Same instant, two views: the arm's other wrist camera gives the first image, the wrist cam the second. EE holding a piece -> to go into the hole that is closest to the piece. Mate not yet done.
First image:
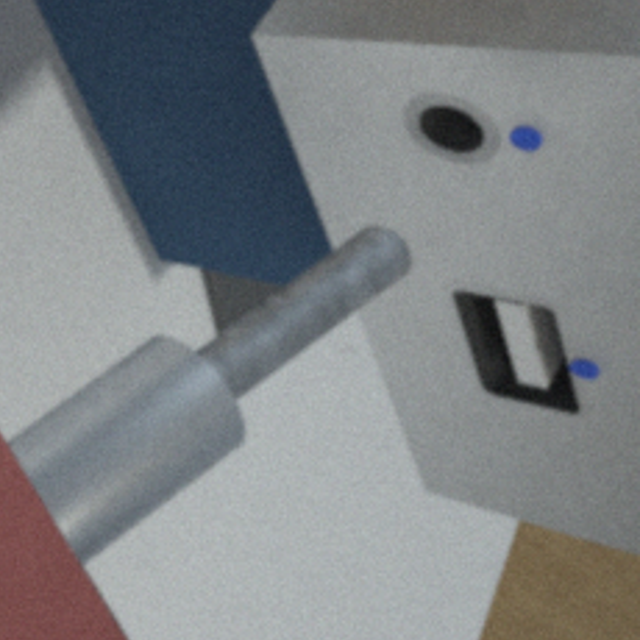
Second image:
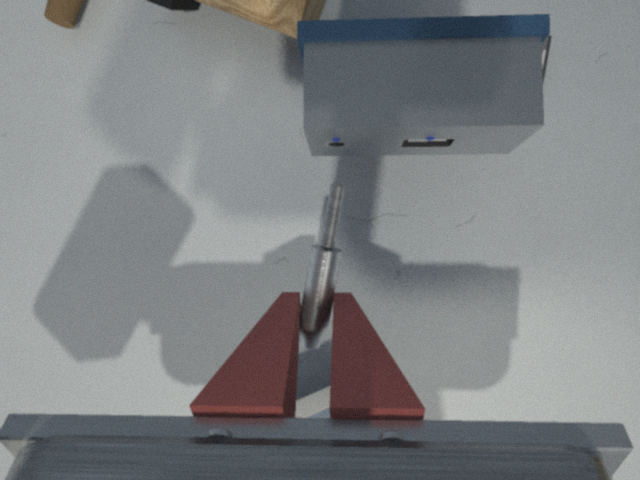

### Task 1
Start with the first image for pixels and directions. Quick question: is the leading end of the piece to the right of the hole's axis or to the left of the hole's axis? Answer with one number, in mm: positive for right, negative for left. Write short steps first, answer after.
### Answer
Tip at [392, 245], hole at [451, 128]
Gap along the axis ≈ 10.9 mm
Pushed straight in, it lands at [462, 134]
Its miss has a component of 12.6 px right
Scale that way ≈ 15.41 px/mm
Offset = 12.6 / 15.41 = 0.8 mm
Answer: 0.8
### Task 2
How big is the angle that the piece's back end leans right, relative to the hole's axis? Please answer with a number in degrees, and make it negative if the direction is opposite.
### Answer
-17
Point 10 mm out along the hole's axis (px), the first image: [386, 230]
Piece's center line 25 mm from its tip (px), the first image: [111, 453]
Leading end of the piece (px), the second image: [338, 183]
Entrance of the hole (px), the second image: [336, 144]
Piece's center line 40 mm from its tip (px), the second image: [313, 324]
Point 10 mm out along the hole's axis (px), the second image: [336, 180]
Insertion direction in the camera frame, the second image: [0.00, -1.00, 0.08]
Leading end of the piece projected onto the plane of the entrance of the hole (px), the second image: [338, 143]
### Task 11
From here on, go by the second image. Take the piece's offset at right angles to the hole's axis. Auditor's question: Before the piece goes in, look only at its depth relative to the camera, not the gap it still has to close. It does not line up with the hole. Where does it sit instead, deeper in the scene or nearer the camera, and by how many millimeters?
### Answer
Nearer the camera, 0.7 mm
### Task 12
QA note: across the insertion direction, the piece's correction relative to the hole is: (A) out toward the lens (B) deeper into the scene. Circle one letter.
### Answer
B
